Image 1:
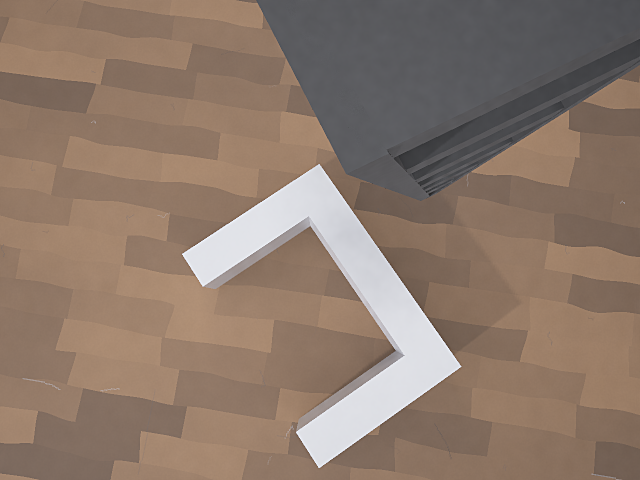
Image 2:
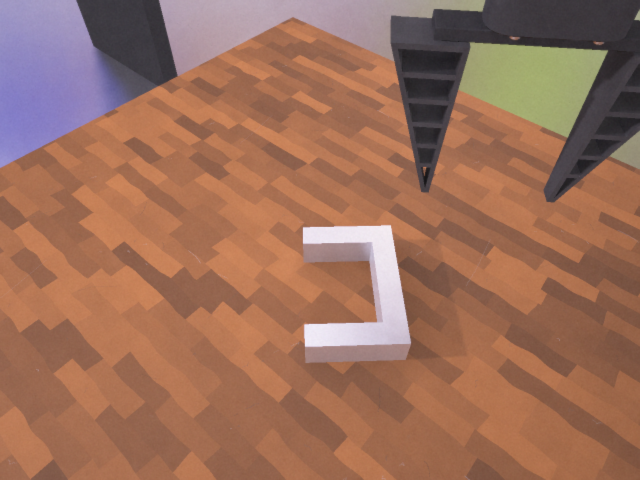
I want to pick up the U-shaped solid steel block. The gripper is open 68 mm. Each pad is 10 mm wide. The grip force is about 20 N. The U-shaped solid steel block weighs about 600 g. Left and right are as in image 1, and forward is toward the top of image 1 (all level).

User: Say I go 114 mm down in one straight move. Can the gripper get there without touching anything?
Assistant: No
